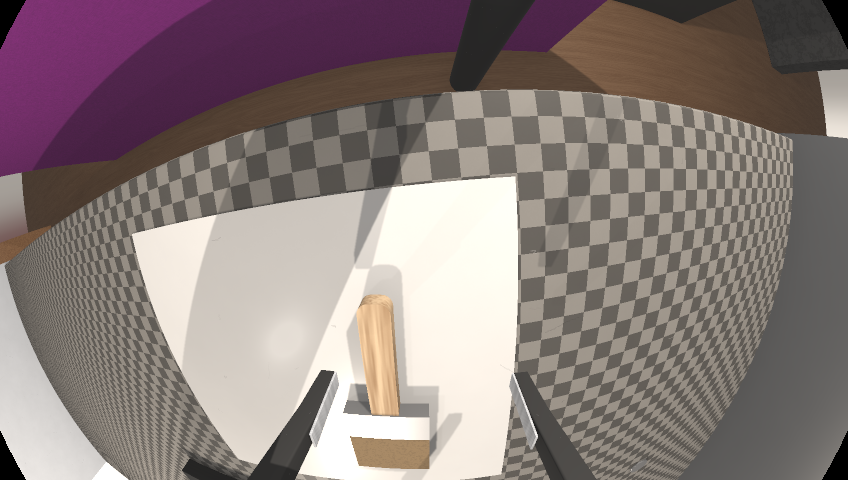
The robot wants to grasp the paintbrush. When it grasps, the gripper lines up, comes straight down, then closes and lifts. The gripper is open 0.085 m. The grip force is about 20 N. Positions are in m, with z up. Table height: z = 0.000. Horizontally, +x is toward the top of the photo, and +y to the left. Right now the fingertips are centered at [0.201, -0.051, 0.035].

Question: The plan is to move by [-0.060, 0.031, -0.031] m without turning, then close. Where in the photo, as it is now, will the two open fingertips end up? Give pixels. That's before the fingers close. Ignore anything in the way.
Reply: [320, 407] and [440, 415]

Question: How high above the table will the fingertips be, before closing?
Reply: 0.003 m

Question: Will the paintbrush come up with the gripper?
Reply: Yes

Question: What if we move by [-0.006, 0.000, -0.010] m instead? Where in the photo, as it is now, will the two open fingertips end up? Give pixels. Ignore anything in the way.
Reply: [344, 374] and [504, 375]

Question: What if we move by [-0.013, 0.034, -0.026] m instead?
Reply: [300, 361] and [439, 370]

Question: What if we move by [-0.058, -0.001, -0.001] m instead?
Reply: [355, 444] and [495, 445]

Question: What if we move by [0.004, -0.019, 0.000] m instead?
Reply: [374, 375] and [546, 370]

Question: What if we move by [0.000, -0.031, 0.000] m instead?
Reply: [400, 382] and [566, 372]

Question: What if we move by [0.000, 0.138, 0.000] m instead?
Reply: [157, 340] and [248, 365]

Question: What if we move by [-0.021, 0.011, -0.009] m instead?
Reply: [329, 393] and [481, 398]
